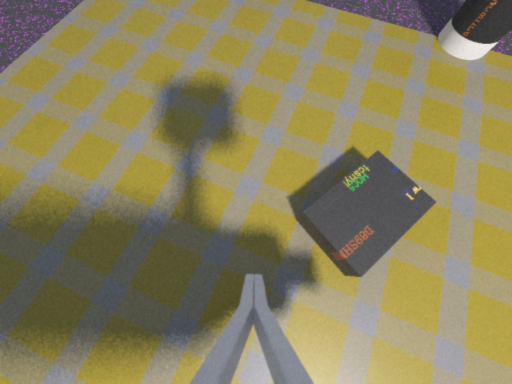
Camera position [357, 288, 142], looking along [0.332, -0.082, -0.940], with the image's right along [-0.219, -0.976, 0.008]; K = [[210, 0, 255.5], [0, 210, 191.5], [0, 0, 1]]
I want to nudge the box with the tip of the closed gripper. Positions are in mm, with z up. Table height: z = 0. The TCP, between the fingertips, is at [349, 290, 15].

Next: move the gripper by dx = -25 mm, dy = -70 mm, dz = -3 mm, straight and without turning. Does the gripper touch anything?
No.

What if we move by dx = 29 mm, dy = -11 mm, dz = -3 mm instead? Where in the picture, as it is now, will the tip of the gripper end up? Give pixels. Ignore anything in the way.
[260, 230]

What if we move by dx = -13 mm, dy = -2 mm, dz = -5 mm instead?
[262, 306]

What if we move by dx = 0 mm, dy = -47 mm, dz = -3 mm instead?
[331, 264]
